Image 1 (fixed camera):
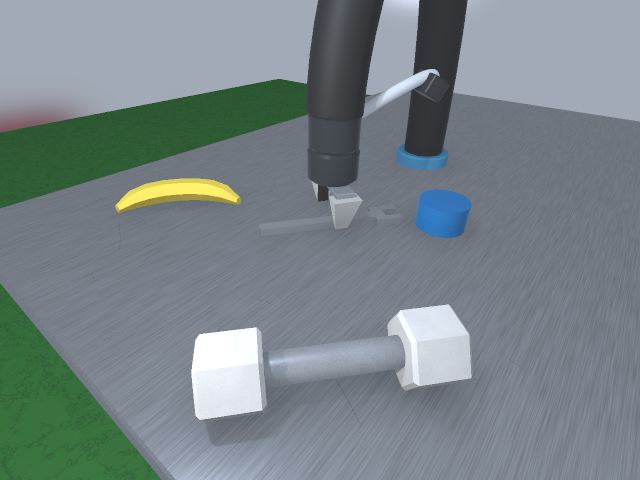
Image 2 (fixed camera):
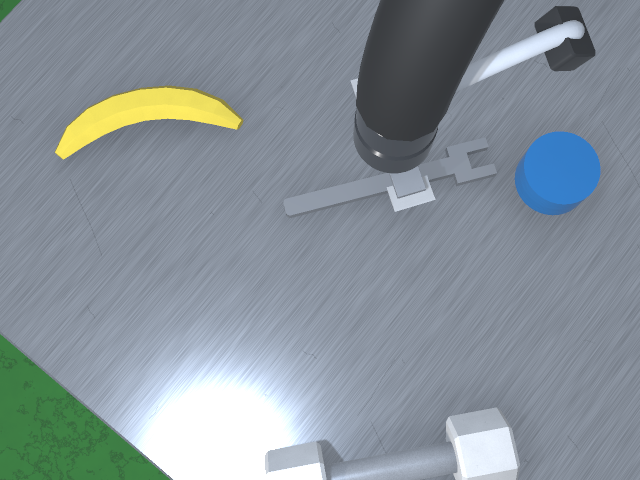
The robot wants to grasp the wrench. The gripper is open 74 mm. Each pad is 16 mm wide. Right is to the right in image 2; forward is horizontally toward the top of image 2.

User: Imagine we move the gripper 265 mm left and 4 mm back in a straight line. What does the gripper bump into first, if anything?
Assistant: The wrench
